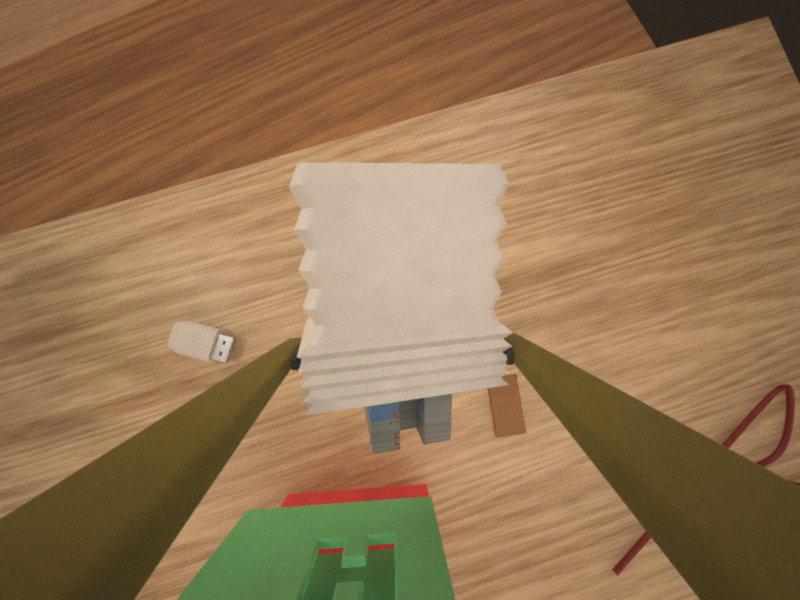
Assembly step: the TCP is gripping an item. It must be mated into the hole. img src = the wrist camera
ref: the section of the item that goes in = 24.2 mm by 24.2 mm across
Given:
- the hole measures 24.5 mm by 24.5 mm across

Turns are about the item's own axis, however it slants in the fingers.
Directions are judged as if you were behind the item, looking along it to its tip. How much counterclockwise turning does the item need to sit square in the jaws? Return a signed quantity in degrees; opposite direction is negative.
-12
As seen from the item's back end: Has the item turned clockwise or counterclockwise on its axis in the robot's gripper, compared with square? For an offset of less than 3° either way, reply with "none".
Counterclockwise
